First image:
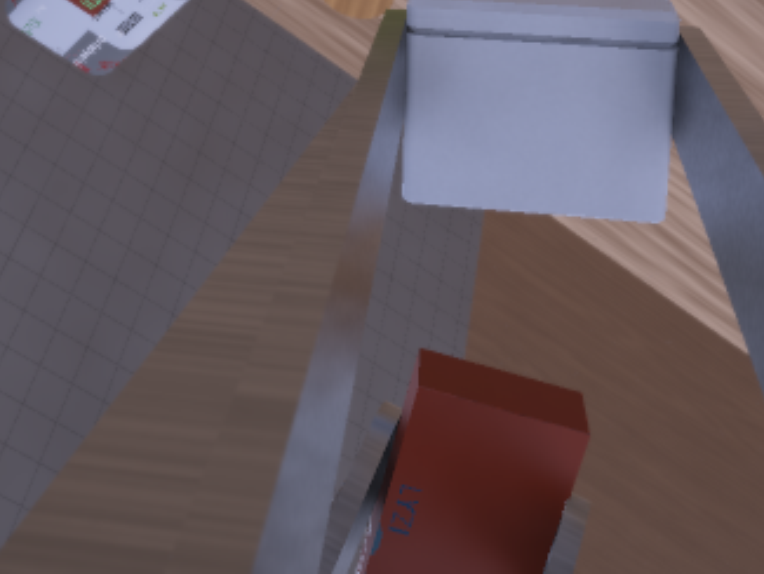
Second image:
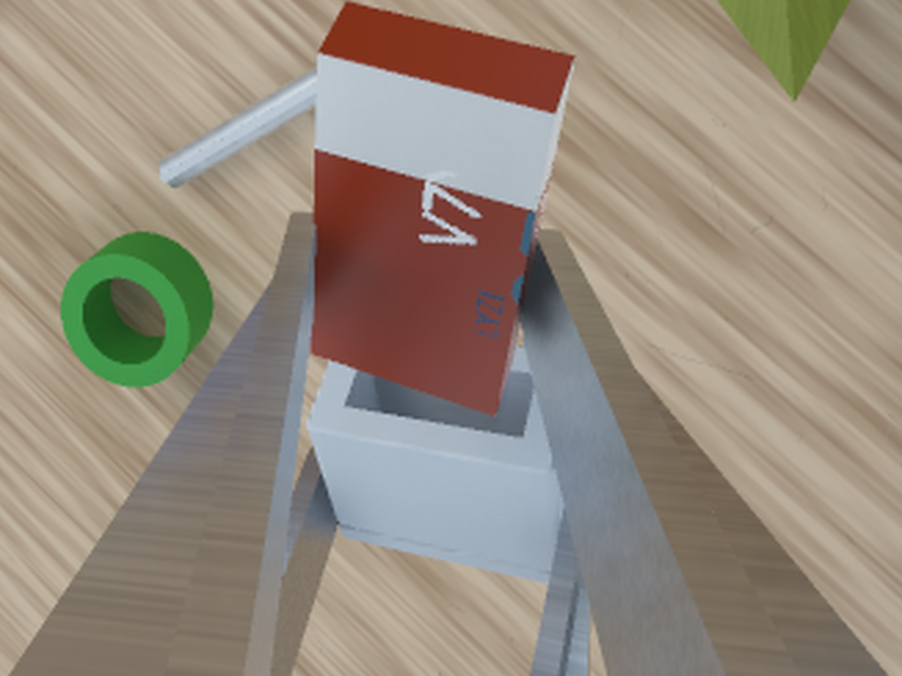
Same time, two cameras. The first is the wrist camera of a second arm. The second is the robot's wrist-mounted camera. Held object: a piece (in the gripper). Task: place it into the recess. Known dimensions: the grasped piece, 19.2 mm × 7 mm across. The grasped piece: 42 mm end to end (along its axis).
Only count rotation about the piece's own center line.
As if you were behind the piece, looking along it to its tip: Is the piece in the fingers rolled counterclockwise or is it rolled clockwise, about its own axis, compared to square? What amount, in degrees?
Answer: clockwise, 16°
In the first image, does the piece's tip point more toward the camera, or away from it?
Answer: toward
